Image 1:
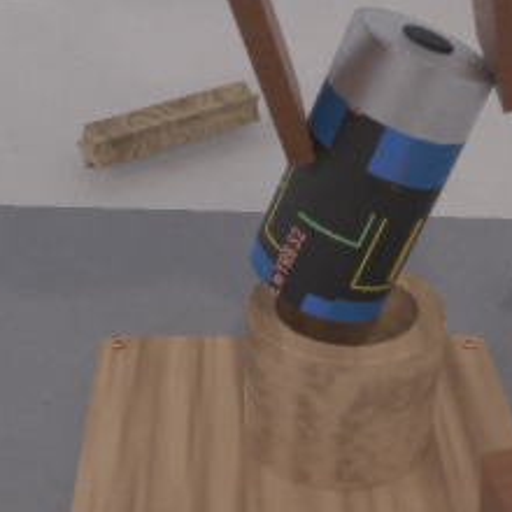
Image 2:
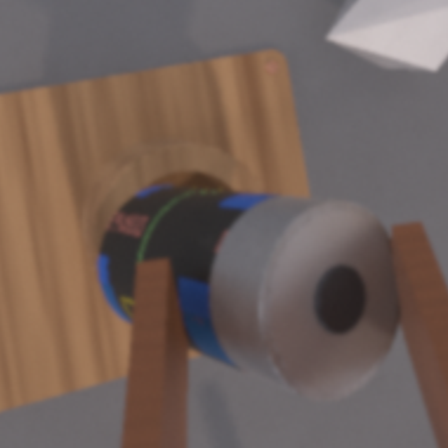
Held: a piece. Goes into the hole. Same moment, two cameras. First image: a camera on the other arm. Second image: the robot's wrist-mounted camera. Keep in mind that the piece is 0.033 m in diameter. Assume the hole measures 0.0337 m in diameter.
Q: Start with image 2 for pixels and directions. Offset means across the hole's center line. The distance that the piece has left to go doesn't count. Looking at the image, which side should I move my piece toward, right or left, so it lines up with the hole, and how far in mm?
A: Right, 7.5 mm

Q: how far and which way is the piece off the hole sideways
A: 7.5 mm left

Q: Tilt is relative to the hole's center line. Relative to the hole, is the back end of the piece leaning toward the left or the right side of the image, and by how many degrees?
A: Toward the right side, 20.0 degrees

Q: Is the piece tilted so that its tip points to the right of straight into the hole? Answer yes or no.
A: no

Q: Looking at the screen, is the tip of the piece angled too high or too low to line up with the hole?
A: Too low

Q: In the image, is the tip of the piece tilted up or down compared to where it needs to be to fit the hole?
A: down

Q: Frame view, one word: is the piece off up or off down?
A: down

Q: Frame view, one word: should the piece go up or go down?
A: up

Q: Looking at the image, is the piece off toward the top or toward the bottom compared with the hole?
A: It's off toward the bottom of the image.
